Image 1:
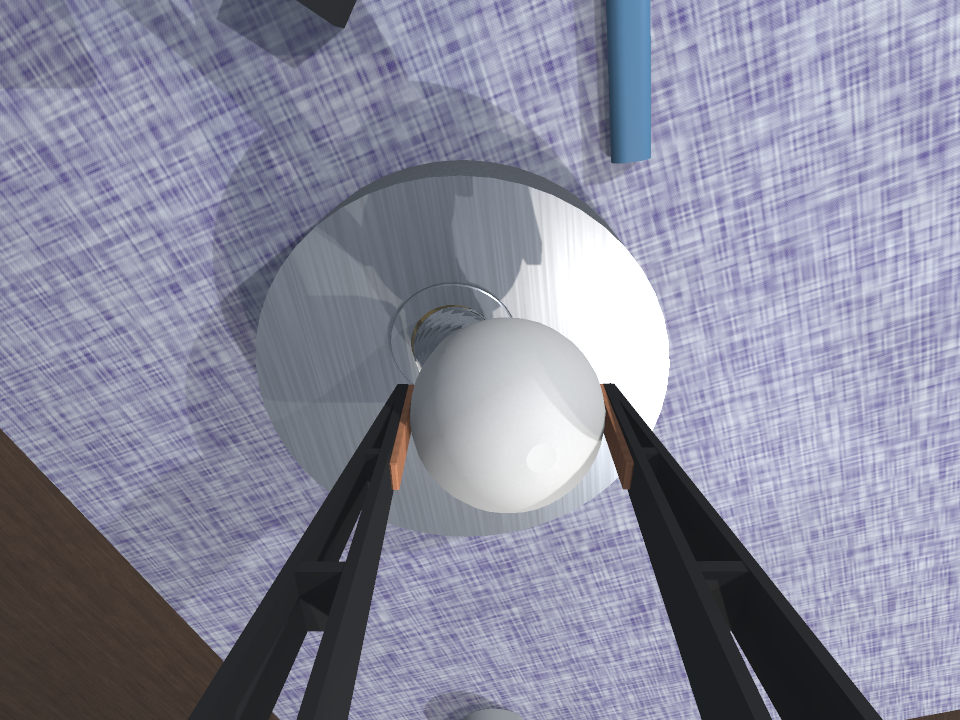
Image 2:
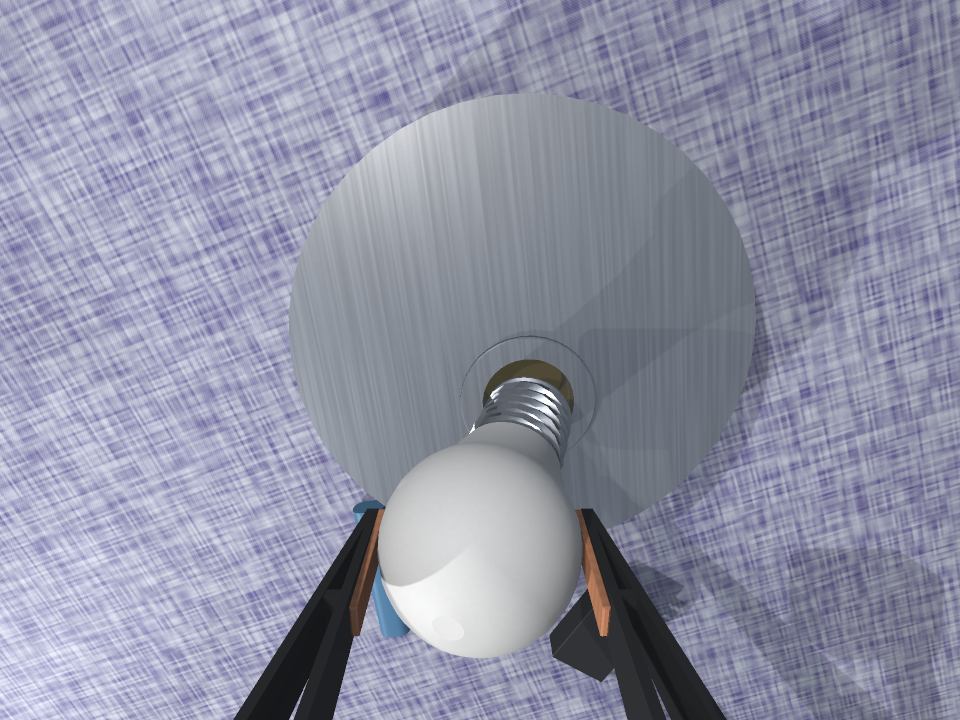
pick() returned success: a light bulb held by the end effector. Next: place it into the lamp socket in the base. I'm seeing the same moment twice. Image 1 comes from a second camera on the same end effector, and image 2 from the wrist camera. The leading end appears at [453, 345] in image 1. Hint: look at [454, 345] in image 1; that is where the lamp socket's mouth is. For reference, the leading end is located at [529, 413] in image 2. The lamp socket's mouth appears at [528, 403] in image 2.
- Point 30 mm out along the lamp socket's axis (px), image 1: [448, 395]
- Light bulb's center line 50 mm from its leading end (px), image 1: [502, 407]
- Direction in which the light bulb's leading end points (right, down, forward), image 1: [-0.26, -0.30, 0.91]
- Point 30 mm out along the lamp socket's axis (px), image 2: [538, 447]
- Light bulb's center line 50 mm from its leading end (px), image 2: [484, 532]
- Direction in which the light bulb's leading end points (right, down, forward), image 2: [0.27, -0.43, 0.86]
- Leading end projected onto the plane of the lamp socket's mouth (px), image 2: [528, 408]
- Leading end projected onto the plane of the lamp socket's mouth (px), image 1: [453, 340]

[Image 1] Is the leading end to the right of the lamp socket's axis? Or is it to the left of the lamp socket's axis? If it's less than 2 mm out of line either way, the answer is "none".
none

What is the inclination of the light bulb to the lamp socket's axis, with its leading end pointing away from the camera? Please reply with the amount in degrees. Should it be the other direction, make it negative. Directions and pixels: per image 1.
11.4

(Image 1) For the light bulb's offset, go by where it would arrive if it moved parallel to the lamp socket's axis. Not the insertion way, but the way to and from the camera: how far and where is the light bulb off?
1.7 mm too close to the camera

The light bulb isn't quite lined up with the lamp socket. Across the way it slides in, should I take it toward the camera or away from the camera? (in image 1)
away

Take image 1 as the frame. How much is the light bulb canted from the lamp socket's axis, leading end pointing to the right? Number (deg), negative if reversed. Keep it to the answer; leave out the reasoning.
-14.4

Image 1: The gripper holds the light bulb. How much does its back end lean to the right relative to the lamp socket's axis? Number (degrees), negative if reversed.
14.4

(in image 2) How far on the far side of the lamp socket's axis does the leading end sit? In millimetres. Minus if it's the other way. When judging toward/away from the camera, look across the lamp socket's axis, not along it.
1.7

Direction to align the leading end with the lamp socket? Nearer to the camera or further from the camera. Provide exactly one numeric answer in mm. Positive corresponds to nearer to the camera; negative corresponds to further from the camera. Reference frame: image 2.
1.7
